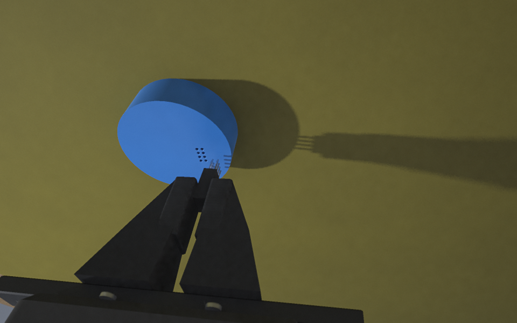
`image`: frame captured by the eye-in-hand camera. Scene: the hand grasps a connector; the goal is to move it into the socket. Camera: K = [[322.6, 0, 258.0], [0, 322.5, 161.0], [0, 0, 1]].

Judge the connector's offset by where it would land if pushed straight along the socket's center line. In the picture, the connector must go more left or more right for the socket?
More left

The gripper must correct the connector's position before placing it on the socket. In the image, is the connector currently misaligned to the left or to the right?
To the right

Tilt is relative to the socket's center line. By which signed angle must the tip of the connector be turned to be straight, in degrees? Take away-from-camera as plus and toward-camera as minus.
+3°

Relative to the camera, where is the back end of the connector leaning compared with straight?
Away from the camera

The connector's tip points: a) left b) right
b

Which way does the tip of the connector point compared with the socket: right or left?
Right

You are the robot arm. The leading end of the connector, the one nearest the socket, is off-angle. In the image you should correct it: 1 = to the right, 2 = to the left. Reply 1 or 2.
2
